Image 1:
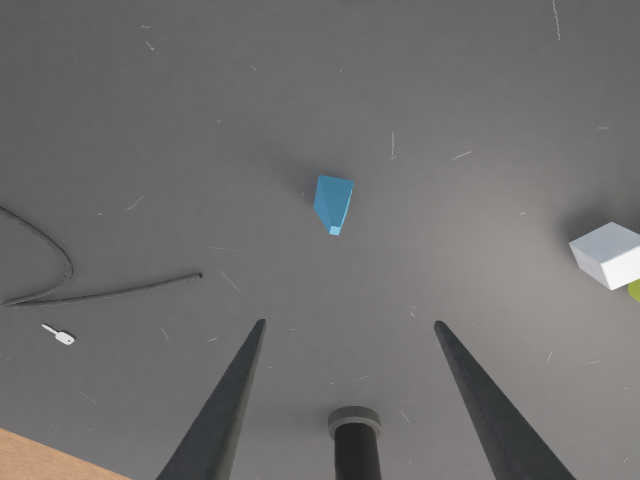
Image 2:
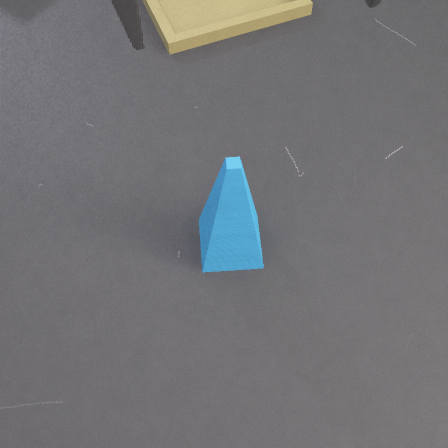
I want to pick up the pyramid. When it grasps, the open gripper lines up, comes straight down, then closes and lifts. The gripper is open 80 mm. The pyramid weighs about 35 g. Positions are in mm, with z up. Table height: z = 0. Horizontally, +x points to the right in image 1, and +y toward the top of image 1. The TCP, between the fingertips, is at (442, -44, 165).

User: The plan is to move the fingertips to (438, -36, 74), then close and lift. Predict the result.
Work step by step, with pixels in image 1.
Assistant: Open fingertips: (283, 225) and (389, 225)
Their height above the table: 74 mm
Way in: clear.
The fingers overlap it by 4 mm from their tips.
Width at the pads: 8 mm
Once gripped, the pads press on it about 10° from head-on.
Weight: about 35 g
Center of mass: (333, 203), 2 mm horizontally from the middle of where it's gripped
The pads can hold that.
Answer: It's held firmly, and lifts cleanly.
